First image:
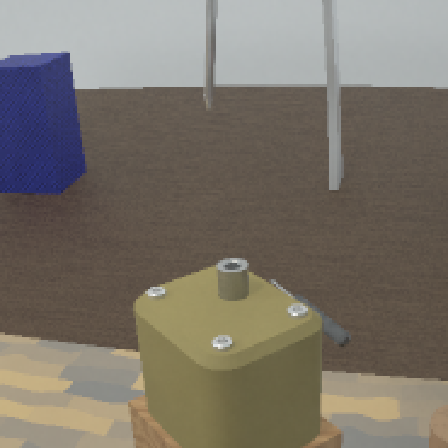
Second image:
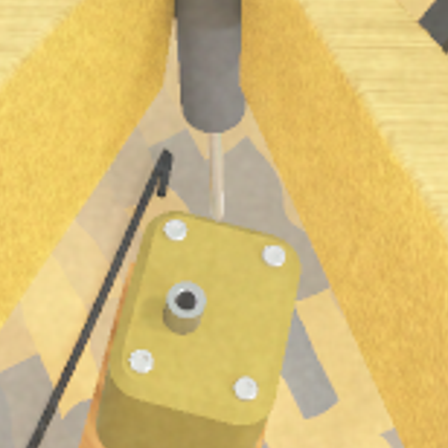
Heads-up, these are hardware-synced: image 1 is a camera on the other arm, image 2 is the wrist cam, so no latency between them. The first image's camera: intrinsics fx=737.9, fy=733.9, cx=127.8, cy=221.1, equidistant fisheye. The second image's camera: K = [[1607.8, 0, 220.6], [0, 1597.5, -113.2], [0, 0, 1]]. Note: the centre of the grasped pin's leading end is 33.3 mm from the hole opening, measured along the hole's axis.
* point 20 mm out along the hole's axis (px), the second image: (201, 245)
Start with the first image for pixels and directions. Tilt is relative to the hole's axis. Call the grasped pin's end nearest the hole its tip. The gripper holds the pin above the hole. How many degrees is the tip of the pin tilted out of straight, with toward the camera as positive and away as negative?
+6°
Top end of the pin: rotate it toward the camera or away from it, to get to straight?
Toward
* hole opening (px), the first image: (232, 265)
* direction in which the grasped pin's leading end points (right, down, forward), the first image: [-0.01, 0.95, 0.31]
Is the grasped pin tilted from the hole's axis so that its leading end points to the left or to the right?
left
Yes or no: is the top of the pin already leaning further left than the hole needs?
no
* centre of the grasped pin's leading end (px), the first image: (208, 109)
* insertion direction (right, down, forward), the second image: [-0.14, 0.63, 0.76]
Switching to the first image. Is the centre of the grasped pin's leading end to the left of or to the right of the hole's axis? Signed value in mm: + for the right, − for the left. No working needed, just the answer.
-2.4
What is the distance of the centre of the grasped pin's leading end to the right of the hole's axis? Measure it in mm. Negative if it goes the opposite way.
-2.4
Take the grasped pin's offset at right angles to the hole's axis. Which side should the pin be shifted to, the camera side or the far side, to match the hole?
The camera side, 1.4 mm.
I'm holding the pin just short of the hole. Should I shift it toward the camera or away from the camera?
I should shift it toward the camera.
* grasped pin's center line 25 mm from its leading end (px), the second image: (214, 137)
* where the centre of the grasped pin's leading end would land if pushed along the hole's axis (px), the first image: (220, 263)
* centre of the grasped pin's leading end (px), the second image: (217, 222)
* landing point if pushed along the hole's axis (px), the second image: (190, 314)
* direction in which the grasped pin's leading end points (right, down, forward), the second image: [0.02, 0.64, 0.76]
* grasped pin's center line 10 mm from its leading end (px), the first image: (210, 58)
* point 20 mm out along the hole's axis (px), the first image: (226, 175)
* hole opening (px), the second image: (186, 299)
